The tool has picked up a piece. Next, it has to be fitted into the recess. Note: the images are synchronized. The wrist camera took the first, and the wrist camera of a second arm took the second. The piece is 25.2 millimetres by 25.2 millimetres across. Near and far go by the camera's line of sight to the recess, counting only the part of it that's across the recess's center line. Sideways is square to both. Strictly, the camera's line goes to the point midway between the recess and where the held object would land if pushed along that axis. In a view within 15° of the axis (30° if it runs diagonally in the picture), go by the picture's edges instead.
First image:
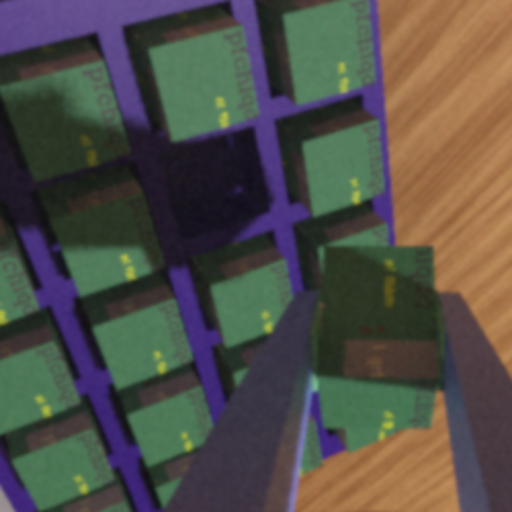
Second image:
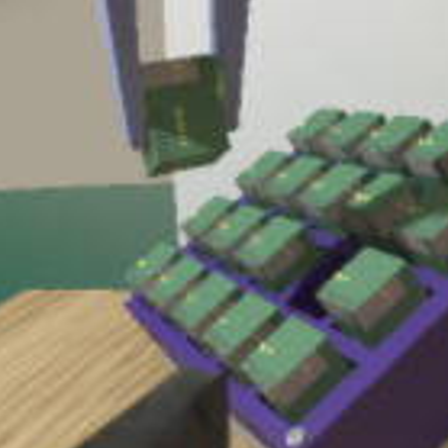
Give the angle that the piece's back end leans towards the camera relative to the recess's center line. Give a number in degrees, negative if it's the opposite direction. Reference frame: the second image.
-28
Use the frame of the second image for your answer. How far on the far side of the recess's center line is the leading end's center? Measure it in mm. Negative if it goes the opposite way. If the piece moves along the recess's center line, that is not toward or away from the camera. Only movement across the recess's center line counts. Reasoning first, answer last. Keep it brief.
The second image: leading end at [187, 163], recess at [329, 285]
The first image: leading end at [378, 277], recess at [217, 184]
Let g be the gap along the axis, d the offset away from the second image's camera, and s the offset to the right in the second image
s ≈ -15.7 mm
In the second image it looks 61.7 mm out along the axis: 0.88 g + 0.48 d + 0.01 s = 61.7
In the first image it looks 16.5 mm across the axis (right is positive): -0.6 d - 0.8 s = 16.5
Solving: g = 73.9 mm, d = -6.6 mm
=> -6.6
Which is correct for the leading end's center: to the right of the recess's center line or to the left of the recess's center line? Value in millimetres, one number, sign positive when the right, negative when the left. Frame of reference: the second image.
-15.7
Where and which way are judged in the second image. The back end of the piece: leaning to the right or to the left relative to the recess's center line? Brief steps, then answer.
Leading end at [187, 163]
30 mm back along its center line: [169, 81]
If it were straight, that would be at [136, 94]
The difference has a component of 34.3 px to the right
At about 3.01 px/mm, that's 34.3 / 3.01 = 11.4 mm
Its back end leans asin(11.4 / 30) = 22° that way, so its leading end points to the left
=> right
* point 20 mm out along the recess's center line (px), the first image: [239, 212]
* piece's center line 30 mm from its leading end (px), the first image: [377, 387]
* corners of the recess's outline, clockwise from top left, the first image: [157, 153], [254, 125], [270, 212], [181, 242]
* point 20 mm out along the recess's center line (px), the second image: [302, 247]
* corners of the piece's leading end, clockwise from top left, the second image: [157, 162], [232, 148], [214, 164], [146, 178]
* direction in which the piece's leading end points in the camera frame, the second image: [0.23, 0.97, 0.12]
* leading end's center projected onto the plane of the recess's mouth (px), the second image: [301, 316]
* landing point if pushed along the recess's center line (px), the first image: [266, 161]
